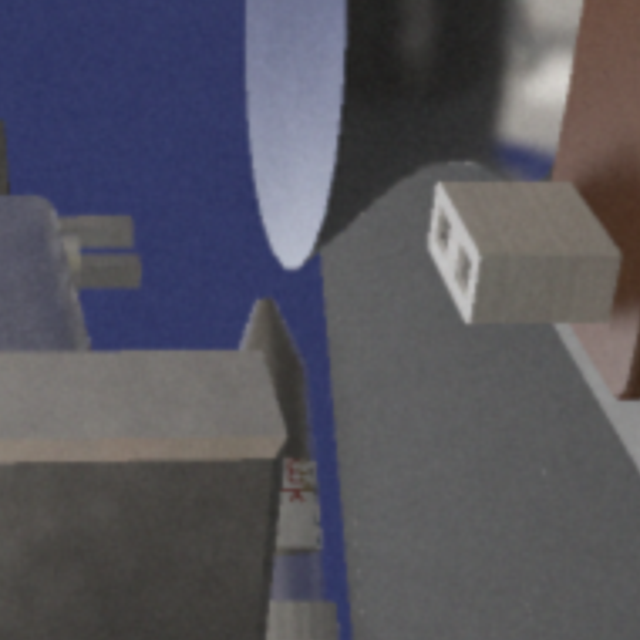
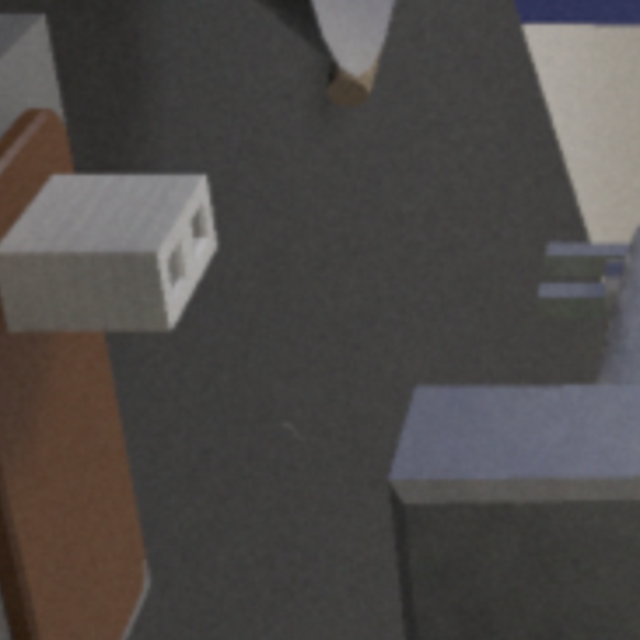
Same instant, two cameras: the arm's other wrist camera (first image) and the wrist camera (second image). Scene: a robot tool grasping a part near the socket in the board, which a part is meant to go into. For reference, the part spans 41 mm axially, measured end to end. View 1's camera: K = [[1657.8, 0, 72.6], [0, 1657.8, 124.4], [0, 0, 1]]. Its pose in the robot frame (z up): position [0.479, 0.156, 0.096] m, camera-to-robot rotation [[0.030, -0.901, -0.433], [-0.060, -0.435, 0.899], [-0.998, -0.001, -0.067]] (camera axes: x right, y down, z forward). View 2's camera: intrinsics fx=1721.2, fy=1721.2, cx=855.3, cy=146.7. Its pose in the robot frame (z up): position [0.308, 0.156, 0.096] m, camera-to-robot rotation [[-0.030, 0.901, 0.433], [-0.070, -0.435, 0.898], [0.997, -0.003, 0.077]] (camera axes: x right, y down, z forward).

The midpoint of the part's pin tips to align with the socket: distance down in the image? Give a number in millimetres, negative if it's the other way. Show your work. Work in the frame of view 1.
Tip at (135, 250), socket at (452, 250)
Gap along the axis ≈ 34.4 mm
Pushed straight in, it lands at (463, 249)
Its miss has a component of 1.2 px up in the image
Scale that way ≈ 9.51 px/mm
Offset = 1.2 / 9.51 = 0.1 mm
=> 0.1

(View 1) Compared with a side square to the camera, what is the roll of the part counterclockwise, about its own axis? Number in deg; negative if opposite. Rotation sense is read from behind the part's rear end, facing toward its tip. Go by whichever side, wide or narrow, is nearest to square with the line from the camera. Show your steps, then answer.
Across its tip, its midline runs from (134, 260) to (136, 240)
Square to the camera, that would run from (135, 262) to (135, 239)
So it's rolled about 30° clockwise
=> -30

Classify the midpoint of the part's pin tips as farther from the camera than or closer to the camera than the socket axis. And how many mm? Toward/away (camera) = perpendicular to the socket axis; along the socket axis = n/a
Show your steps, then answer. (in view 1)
View 1: tip at (135, 250), socket at (452, 250)
View 2: tip at (543, 280), socket at (188, 249)
Let g be the gap along the axis, d the offset away from view 1's camera, and s the offset downward in view 1
s ≈ -0.1 mm
In view 1 it looks 31.9 mm out along the axis: 0.96 g + 0.29 d = 31.9
In view 2 it looks 3.2 mm across the axis (down is positive): -0.86 d - 0.51 s = 3.2
Solving: g = 34.3 mm, d = -3.7 mm
=> closer, 3.7 mm
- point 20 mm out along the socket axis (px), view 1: (267, 251)
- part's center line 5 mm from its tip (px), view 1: (87, 251)
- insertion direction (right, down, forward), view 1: [1.00, 0.00, 0.07]
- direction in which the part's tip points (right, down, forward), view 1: [1.00, 0.00, 0.07]
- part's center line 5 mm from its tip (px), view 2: (595, 279)
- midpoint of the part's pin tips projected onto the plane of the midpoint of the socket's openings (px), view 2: (182, 283)

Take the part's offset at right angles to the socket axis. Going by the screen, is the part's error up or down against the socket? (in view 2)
The error is down on the screen.

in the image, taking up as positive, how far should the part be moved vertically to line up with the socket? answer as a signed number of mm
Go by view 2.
+3.2 mm

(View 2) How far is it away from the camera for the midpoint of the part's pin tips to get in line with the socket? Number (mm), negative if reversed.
1.7

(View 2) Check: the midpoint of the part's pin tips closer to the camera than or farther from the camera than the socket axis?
closer
